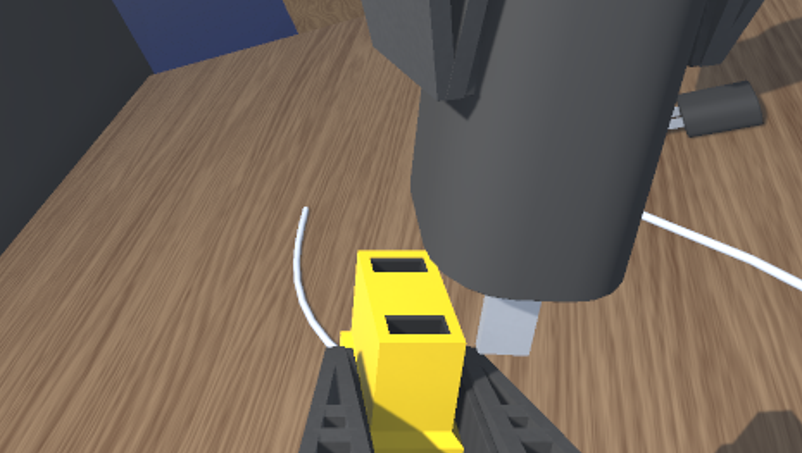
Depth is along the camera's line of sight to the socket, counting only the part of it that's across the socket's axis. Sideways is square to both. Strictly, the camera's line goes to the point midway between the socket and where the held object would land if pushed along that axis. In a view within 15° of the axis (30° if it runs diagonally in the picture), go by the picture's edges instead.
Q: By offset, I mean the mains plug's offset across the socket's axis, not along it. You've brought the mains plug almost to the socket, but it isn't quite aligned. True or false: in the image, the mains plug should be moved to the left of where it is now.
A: True
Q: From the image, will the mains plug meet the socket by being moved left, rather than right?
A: Yes
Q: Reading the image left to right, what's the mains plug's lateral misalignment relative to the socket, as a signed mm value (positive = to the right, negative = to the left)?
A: +11 mm
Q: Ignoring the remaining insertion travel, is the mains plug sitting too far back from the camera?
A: No.
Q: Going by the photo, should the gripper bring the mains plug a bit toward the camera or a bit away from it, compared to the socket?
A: A bit away from the camera, 3 mm.
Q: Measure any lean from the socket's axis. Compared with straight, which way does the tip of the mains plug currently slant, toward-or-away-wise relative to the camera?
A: Away from the camera
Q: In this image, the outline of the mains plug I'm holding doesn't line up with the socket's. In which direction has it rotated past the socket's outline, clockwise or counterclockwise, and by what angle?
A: Clockwise, 4°.
